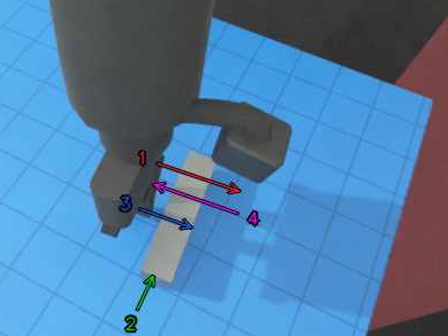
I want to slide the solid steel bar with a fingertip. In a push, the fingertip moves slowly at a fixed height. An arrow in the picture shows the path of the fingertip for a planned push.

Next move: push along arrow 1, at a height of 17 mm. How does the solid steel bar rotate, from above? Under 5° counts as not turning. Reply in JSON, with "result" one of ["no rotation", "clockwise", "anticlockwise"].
{"result": "clockwise"}
